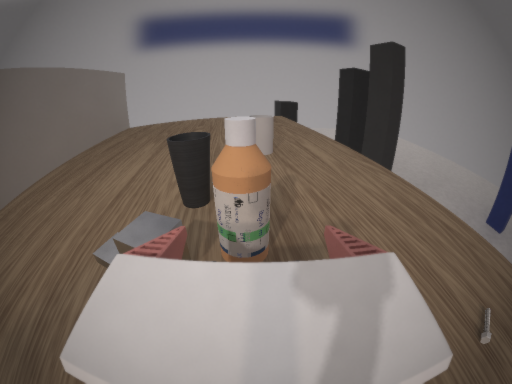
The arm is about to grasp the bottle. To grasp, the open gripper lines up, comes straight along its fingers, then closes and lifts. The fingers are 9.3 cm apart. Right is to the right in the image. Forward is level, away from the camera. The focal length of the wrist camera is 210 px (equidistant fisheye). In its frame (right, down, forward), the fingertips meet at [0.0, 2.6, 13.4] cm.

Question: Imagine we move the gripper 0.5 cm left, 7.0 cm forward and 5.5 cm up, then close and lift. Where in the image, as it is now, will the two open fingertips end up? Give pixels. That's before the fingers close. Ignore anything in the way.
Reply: [195, 128] and [303, 127]

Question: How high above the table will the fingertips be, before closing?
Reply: 14.7 cm

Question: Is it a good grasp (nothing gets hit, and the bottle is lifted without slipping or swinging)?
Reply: No.

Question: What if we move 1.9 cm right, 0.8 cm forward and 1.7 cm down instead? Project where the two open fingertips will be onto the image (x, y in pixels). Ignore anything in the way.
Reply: [217, 243] and [340, 240]

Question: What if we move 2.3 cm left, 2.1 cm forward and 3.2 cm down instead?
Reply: [174, 243] and [284, 245]
